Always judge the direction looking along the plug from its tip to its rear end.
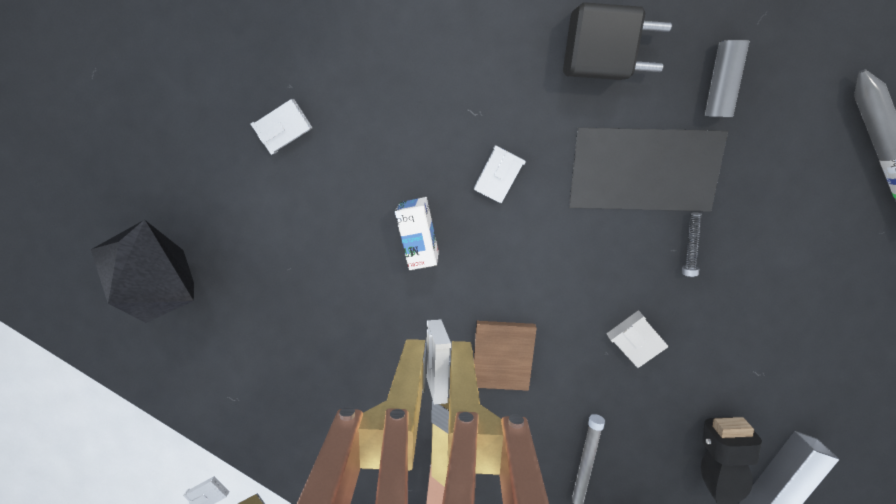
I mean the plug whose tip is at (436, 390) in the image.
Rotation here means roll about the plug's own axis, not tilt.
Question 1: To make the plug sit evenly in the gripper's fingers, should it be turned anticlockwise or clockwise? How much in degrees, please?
anticlockwise, 13 deg
